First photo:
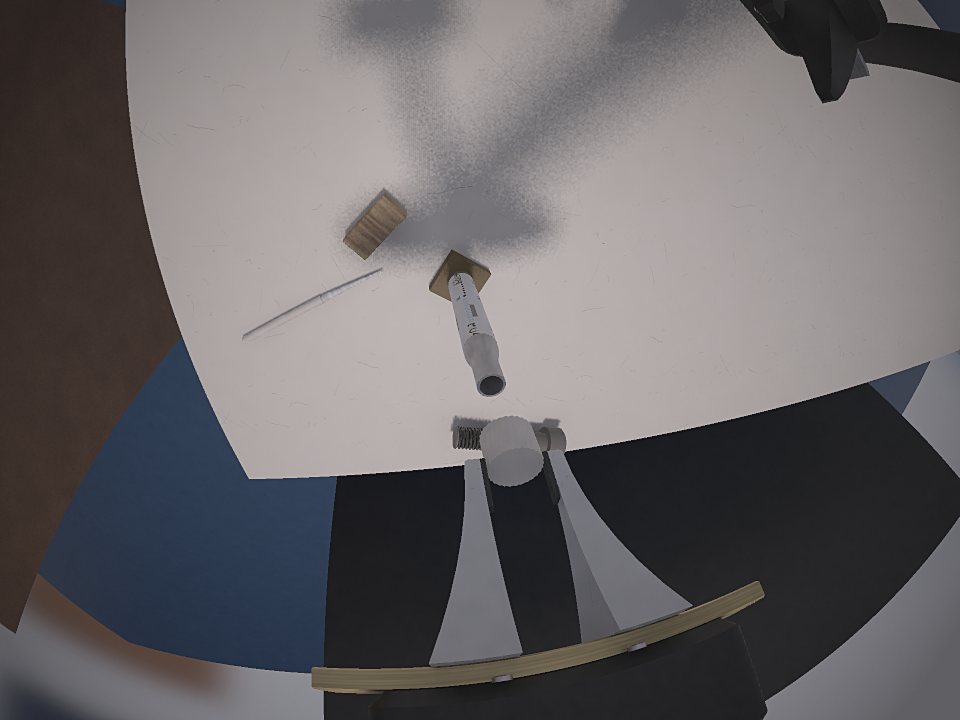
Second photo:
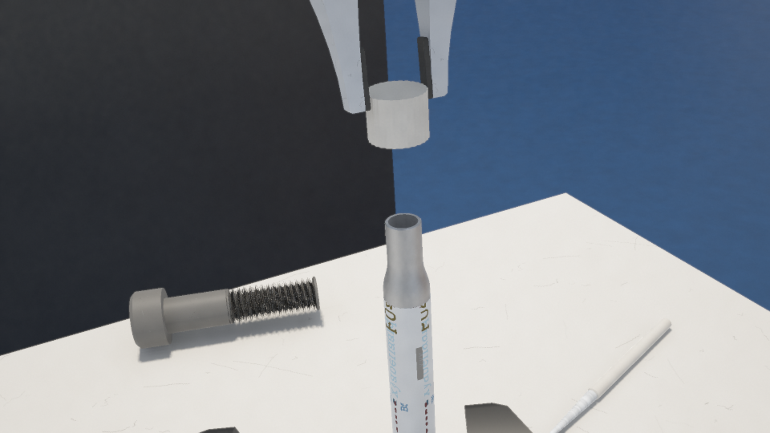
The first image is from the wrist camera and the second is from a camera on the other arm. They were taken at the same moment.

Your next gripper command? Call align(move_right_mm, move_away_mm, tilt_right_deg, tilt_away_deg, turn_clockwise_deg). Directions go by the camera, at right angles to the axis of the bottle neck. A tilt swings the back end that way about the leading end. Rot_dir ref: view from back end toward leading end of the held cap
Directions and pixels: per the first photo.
align(0.2, -0.2, 0, 0, 0)
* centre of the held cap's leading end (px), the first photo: [506, 435]
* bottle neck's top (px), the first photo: [491, 385]
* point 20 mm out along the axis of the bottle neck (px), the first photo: [500, 416]
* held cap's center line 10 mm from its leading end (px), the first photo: [512, 455]
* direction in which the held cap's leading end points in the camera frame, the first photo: [-0.16, -0.55, 0.82]
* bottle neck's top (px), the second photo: [403, 221]
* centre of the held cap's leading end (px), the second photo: [398, 137]
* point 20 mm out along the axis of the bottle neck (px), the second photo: [400, 167]
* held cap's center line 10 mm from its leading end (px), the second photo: [397, 108]
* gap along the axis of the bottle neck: 30.8 mm
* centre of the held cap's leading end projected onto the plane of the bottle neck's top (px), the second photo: [403, 220]
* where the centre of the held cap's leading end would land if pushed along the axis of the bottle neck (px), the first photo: [491, 386]
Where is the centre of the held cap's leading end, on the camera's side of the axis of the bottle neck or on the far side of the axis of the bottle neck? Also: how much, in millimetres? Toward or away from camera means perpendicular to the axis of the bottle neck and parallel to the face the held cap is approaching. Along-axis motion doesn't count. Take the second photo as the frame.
0.2 mm to the far side
